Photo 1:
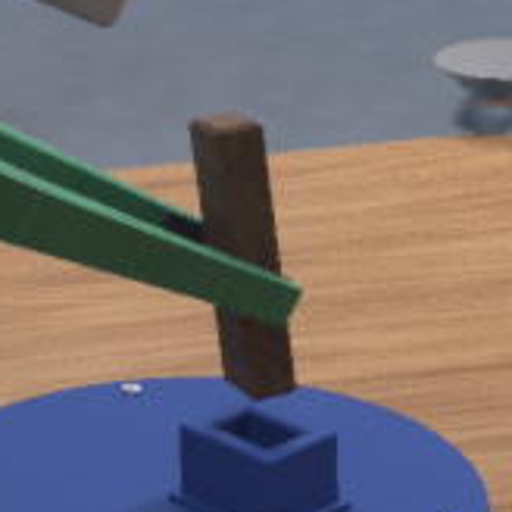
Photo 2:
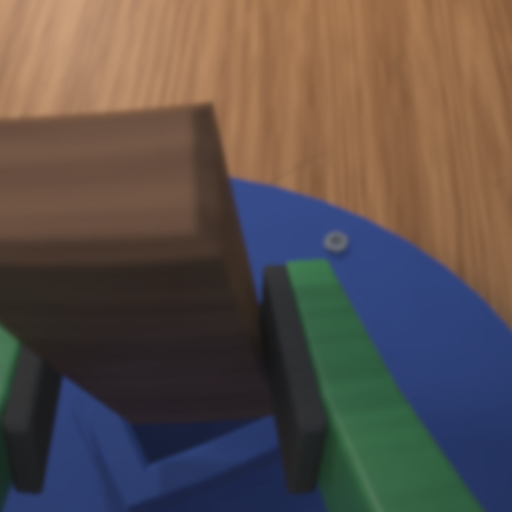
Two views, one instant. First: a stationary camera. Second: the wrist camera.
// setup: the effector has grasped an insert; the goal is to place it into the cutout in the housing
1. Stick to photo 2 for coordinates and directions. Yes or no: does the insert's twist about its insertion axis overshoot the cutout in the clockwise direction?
Yes
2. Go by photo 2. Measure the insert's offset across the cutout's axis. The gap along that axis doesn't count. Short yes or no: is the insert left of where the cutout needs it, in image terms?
No
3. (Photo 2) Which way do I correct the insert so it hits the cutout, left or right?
left
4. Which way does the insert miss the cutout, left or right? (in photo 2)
right
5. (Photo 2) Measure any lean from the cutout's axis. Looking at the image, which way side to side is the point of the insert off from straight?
Right
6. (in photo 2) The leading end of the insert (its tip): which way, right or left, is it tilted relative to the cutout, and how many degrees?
Right, 7.6°
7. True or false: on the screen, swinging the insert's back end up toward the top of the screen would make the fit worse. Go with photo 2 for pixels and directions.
False
